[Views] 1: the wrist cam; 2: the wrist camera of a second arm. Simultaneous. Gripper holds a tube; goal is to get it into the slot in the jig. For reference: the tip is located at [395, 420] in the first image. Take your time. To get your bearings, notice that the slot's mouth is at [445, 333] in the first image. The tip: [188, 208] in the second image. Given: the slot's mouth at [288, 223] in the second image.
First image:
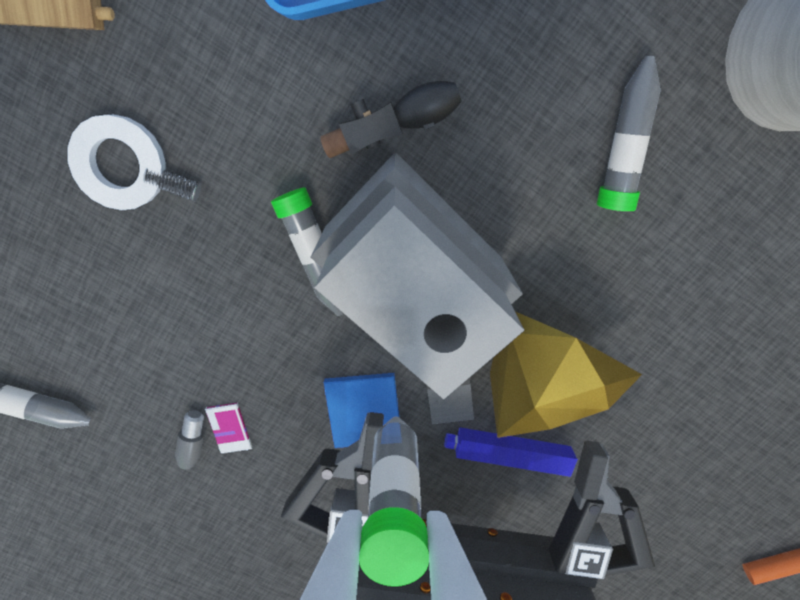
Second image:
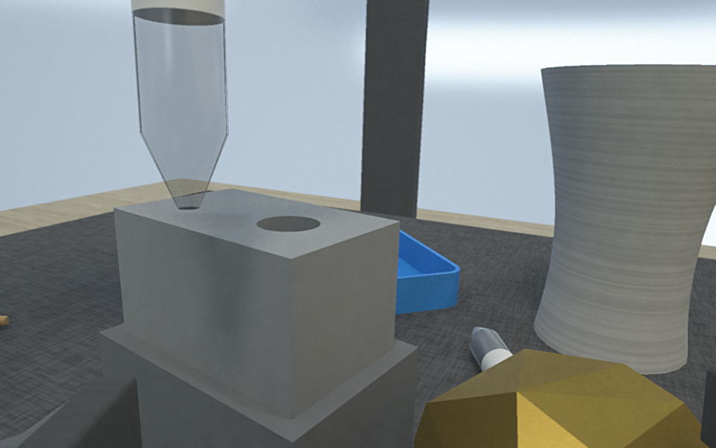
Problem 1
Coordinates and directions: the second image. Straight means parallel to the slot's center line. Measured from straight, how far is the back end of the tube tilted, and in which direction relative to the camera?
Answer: 3°, away from the camera

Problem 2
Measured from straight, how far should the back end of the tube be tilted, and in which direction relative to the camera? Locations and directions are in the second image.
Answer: 3°, toward the camera

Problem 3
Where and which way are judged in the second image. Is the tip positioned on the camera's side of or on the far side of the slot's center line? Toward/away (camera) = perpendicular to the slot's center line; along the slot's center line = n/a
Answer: Camera's side

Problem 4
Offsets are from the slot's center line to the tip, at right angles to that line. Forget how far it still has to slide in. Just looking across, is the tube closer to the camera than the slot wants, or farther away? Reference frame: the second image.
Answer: closer

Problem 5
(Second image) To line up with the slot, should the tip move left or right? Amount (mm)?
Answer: 20.1 mm right

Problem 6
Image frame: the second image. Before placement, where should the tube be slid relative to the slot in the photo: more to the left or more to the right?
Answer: It should be slid more to the right.

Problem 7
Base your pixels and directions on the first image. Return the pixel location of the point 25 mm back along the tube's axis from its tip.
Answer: [395, 462]

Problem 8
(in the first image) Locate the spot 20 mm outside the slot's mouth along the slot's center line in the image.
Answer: [450, 360]

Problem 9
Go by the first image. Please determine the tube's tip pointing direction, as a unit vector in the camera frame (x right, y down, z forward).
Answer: [0.01, -0.32, 0.95]

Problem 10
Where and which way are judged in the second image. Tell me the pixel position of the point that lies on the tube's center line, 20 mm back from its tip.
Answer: [183, 92]

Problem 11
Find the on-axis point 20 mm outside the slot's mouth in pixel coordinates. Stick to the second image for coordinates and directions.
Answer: [288, 141]

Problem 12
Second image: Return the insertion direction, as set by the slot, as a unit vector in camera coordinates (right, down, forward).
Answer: [-0.03, 0.97, 0.25]

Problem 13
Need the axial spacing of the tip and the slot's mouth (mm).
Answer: 10.6

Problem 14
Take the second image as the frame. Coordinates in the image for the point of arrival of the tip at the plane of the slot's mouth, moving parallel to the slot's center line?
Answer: [191, 264]

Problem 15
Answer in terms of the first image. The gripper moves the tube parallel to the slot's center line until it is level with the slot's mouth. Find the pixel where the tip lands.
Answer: [396, 404]
